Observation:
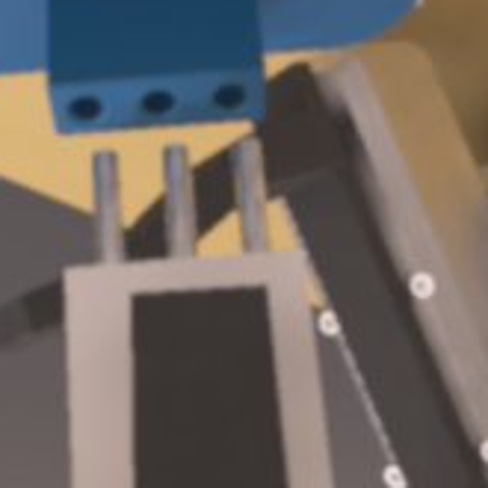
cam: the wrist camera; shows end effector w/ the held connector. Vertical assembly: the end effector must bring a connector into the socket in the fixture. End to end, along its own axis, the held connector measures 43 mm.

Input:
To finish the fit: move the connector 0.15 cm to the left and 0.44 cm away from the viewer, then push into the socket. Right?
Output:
No. That move goes the wrong way. Tilt the connector's tail end 11° toward the viewer, pivoting on its leading end. Shift the connector 0.15 cm to the left and 0.44 cm toward the viewer. Then slide it straight in.
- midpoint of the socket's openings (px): [158, 105]
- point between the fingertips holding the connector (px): [202, 348]
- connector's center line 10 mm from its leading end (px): [181, 229]
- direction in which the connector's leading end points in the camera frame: [-0.07, -0.94, 0.33]
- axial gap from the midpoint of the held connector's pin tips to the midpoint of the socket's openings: 0.27 cm
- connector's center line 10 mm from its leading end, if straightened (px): [180, 220]
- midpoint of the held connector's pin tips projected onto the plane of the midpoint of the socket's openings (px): [173, 132]
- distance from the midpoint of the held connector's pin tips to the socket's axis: 0.47 cm
